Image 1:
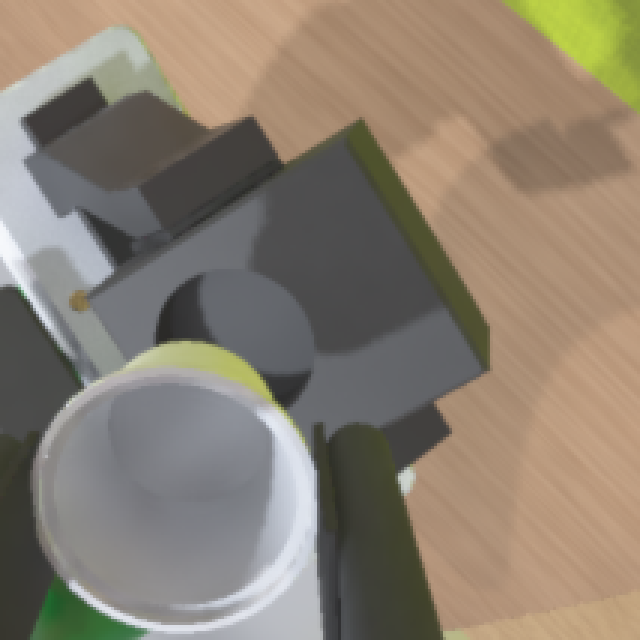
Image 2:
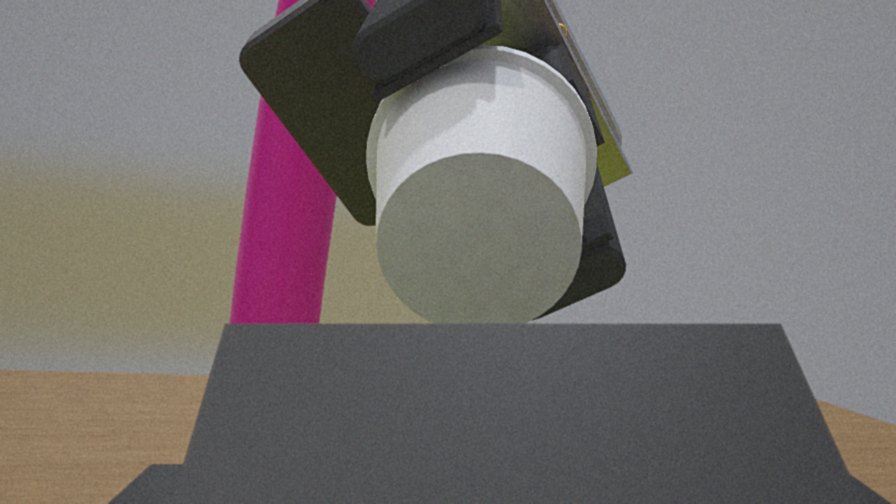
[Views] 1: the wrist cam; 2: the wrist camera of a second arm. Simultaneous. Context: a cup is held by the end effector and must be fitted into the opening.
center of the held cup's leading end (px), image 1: [189, 426]
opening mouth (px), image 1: [233, 348]
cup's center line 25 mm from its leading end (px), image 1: [175, 498]
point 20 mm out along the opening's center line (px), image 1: [204, 392]
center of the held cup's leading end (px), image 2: [478, 248]
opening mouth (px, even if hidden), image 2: [471, 451]
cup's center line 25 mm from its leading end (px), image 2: [480, 164]
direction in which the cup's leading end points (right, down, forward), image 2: [-0.05, 0.49, -0.87]
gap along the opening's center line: 28 mm
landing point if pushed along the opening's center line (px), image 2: [487, 442]
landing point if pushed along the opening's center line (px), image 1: [231, 359]
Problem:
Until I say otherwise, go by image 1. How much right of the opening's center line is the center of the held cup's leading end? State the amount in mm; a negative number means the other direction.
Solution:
0
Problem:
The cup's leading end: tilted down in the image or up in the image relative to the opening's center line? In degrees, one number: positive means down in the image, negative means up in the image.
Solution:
+3
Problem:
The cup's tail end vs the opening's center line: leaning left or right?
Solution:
right
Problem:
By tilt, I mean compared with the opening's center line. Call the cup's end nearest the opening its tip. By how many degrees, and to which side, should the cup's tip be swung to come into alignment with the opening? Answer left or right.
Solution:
10 degrees, right
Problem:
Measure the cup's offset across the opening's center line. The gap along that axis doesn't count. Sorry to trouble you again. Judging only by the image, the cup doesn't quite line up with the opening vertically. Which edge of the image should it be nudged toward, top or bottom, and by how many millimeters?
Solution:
Top, 2 mm
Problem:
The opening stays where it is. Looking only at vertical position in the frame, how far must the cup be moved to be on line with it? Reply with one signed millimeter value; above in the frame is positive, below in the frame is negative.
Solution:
+2 mm
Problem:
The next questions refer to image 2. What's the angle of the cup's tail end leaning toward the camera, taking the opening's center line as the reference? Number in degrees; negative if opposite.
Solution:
-10
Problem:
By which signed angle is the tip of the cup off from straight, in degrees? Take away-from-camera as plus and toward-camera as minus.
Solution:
-10°
